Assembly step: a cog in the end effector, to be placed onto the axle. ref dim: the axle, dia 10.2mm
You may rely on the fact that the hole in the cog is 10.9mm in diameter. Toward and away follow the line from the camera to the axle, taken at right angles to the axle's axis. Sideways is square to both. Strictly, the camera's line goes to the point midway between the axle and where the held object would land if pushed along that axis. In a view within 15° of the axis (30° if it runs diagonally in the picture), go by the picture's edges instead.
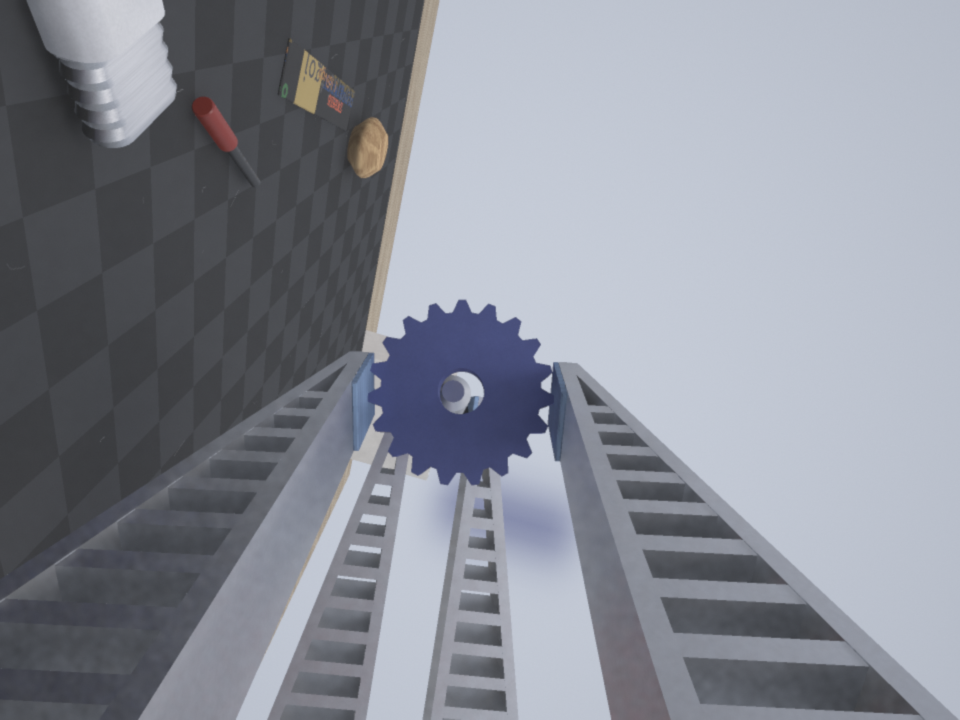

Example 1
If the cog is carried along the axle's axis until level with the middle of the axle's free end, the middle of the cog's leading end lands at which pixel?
(456,405)
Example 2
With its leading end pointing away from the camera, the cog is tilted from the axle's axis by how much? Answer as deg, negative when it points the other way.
12
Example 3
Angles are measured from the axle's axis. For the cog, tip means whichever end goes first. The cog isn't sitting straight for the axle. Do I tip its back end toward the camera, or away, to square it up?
Away
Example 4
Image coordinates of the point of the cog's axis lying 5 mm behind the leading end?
(461,391)
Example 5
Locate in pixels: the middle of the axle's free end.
(453,391)
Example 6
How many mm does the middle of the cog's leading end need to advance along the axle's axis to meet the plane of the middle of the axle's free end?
12 mm
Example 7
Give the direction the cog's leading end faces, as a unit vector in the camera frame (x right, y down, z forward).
[-0.01, 0.14, 0.99]
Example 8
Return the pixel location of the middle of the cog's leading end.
(461,393)
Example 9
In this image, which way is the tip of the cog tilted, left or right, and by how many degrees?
Right, 4 degrees
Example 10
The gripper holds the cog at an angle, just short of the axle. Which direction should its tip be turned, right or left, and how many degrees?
Left, 4 degrees
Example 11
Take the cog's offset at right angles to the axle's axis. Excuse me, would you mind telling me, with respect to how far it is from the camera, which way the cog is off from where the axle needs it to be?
Too near the camera
